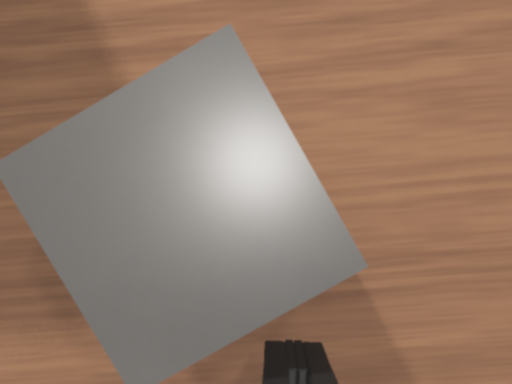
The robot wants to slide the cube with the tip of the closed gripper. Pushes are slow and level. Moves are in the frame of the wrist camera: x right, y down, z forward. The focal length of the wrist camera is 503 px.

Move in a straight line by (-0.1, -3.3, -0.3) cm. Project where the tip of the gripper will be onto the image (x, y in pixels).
(291, 238)

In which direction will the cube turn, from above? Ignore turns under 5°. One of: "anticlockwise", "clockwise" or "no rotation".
anticlockwise
